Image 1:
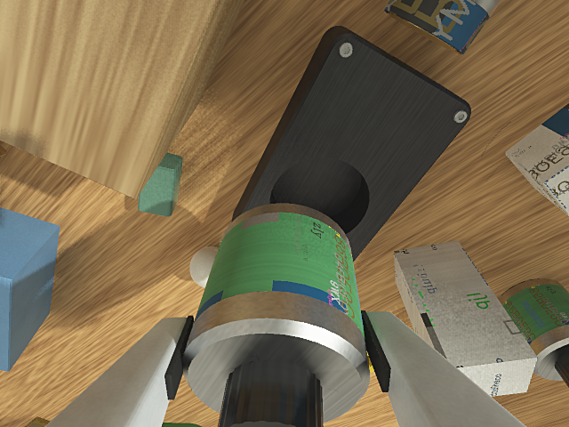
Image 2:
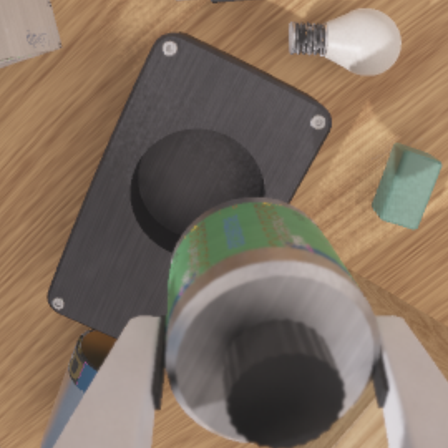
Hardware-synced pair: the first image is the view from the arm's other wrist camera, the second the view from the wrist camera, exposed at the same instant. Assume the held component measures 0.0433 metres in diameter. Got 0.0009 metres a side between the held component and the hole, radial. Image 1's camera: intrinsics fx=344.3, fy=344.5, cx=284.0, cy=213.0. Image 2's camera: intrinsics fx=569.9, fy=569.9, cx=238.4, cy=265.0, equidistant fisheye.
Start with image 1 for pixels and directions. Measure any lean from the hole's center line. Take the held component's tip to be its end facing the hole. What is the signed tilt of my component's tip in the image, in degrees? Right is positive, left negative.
4.0°

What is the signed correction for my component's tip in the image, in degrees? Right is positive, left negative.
-4.0°

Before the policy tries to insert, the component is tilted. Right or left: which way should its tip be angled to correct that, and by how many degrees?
Left, 4.0 degrees

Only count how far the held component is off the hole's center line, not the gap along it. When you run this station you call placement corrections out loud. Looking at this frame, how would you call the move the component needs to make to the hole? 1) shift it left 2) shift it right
2

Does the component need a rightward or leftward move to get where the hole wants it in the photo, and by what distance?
Rightward, 15.1 mm

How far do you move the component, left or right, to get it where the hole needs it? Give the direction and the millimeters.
15.1 mm right

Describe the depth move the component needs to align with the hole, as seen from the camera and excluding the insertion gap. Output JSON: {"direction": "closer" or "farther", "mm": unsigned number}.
{"direction": "farther", "mm": 9.9}

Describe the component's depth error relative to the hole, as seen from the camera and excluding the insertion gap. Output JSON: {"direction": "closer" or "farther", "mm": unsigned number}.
{"direction": "closer", "mm": 9.9}
